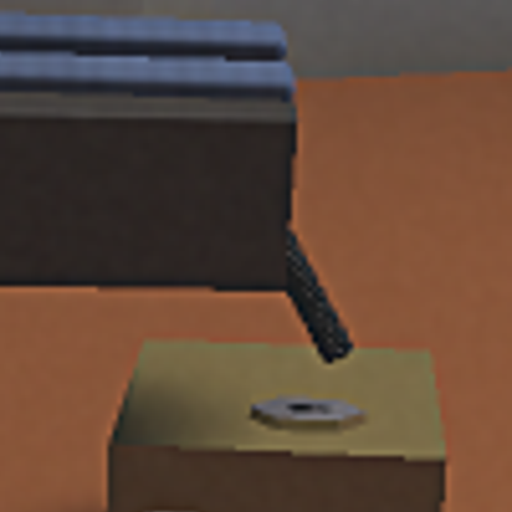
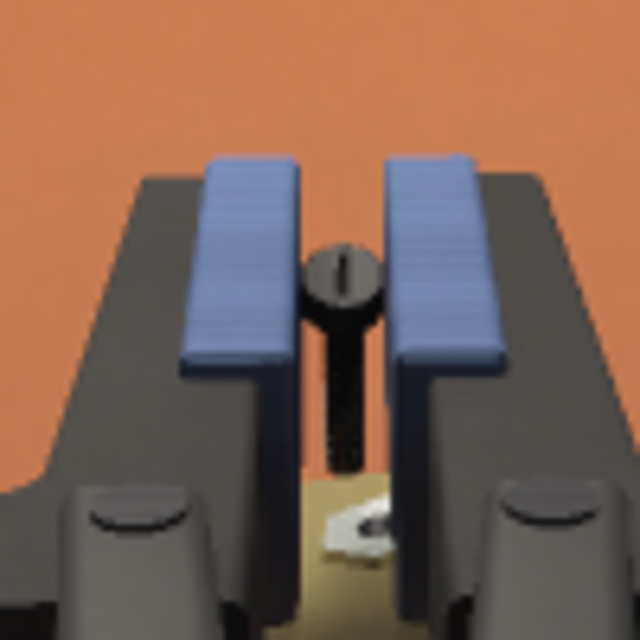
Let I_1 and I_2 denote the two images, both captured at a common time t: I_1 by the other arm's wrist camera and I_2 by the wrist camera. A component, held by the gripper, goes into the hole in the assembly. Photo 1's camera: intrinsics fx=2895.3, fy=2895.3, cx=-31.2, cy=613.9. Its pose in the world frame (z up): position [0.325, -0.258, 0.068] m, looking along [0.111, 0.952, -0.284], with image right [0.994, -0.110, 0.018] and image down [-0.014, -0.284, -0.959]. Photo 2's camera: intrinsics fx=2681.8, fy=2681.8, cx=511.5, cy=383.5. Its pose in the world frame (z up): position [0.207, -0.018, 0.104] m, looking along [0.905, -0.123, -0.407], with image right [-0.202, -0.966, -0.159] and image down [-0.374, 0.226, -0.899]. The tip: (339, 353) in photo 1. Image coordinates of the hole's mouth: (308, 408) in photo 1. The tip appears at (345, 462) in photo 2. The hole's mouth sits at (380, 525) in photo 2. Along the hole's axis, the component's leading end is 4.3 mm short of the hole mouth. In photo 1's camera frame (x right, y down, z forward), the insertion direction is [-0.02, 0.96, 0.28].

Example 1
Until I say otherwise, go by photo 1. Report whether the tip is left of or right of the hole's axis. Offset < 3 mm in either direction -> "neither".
neither
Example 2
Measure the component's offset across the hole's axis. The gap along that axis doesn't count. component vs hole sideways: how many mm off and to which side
2.3 mm, right
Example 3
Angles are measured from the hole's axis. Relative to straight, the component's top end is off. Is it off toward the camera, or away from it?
toward
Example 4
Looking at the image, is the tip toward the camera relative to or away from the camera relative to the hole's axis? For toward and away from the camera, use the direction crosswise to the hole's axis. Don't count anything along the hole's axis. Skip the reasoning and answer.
Away
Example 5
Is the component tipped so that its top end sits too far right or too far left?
left
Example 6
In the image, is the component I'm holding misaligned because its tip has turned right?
Yes
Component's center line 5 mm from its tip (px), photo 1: (311, 303)
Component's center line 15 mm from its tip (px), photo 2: (343, 336)
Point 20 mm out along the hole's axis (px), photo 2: (328, 269)
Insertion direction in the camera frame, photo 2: [0.16, 0.90, 0.41]
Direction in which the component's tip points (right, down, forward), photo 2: [-0.04, 0.59, 0.81]
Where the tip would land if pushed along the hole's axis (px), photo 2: (356, 514)
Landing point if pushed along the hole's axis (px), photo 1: (336, 404)
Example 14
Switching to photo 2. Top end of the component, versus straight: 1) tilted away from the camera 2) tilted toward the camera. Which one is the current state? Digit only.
2
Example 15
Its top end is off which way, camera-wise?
Toward the camera.
